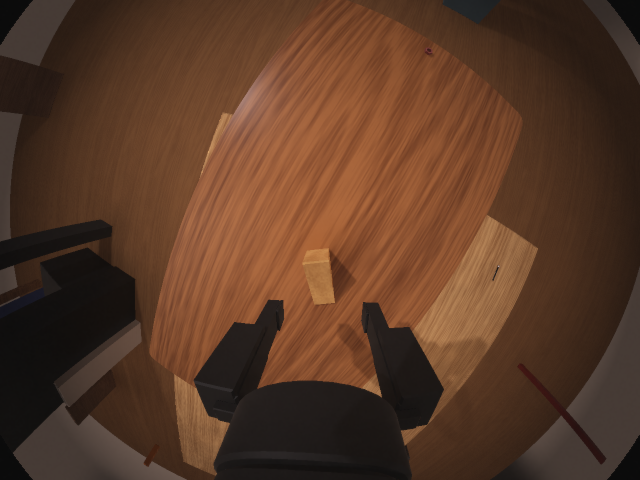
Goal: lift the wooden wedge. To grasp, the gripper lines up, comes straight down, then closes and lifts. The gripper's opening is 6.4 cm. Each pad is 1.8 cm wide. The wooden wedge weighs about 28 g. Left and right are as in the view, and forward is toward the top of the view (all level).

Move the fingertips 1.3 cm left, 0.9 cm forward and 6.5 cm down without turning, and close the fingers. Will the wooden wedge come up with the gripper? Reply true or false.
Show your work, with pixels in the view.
Open fingertips: [282, 273] and [342, 275]
Their height above the table: 2.8 cm
Way in: clear.
The fingers overlap it by 1.5 cm from their tips.
Width at the pads: 2.6 cm
Once gripped, the pads press on it head-on.
Weight: about 28 g
Center of mass: [319, 273], 0.4 cm horizontally from the middle of where it's gripped
The pads can hold that.
Answer: true

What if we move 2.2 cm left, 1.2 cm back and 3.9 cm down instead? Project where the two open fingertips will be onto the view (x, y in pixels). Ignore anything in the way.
[270, 300] and [334, 303]

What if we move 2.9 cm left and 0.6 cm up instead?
[248, 311] and [326, 315]

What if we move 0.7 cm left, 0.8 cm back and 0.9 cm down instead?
[278, 313] and [352, 315]

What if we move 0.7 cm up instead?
[282, 313] and [363, 315]
